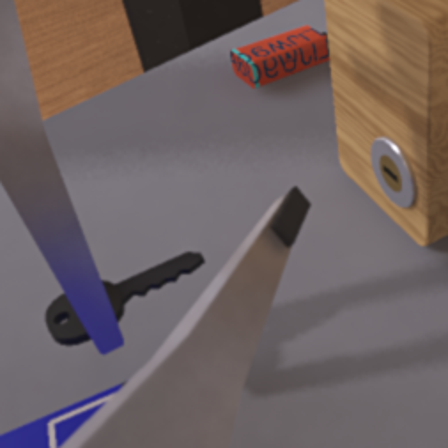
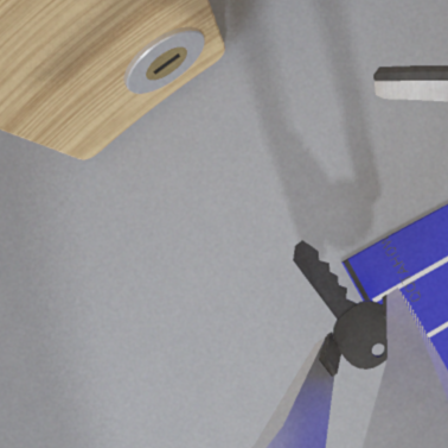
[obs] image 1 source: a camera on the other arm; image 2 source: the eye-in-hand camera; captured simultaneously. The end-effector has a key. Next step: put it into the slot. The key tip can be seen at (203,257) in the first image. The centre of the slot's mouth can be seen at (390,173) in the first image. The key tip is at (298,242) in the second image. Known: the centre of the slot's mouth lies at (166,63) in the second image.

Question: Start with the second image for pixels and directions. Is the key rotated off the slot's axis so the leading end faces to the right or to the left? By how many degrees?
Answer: Left, 1°
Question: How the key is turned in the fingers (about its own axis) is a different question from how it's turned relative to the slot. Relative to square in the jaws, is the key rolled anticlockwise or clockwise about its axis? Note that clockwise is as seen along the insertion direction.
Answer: Clockwise
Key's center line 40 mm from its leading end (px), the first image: (56,325)
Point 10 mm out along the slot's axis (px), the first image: (366,184)
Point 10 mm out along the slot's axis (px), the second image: (183,87)
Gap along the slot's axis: 68 mm
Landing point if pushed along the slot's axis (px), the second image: (168,60)
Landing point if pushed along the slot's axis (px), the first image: (391,172)
